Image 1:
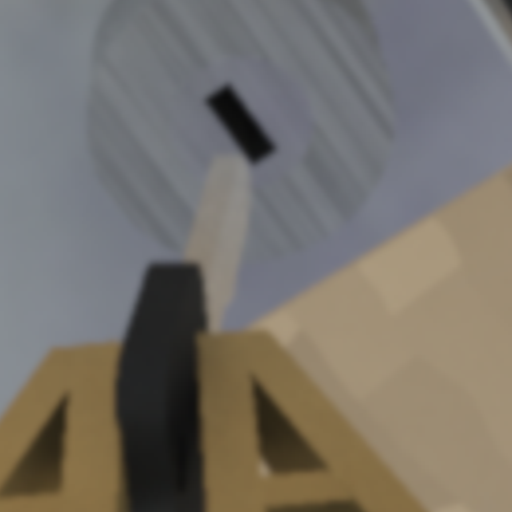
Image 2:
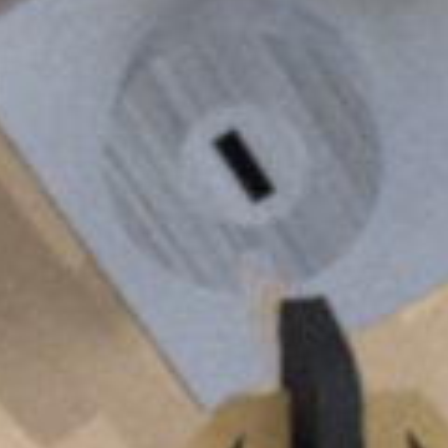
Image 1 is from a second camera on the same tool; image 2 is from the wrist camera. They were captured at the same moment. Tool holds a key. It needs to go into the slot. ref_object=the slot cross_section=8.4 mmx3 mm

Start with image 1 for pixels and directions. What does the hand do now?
Tilt the key's rear end 10.0 degrees right and 2.5 degrees toward the camera, pivoting on its tip. Roll it 29.7 degrees counterclockwise, as seen from its rear end. Shift the key 1.0 mm right and 2.9 mm away from the camera. Then slide it straight in.
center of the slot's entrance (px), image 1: x=240, y=124
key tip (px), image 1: x=235, y=180
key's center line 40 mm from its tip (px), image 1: x=164, y=441
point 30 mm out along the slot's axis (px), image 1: x=257, y=261
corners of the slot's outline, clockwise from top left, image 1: x=202, y=99, x=229, y=81, x=278, y=149, x=252, y=166
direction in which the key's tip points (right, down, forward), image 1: [0.15, -0.51, 0.85]
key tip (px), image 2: x=251, y=267
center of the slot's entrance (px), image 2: x=244, y=166
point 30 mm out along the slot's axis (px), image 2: x=235, y=283
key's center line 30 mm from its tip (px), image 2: x=304, y=396
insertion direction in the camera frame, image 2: [-0.02, -0.46, 0.89]
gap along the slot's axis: 19.9 mm
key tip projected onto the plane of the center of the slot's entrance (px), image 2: x=256, y=191
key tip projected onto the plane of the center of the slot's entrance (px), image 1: x=226, y=97
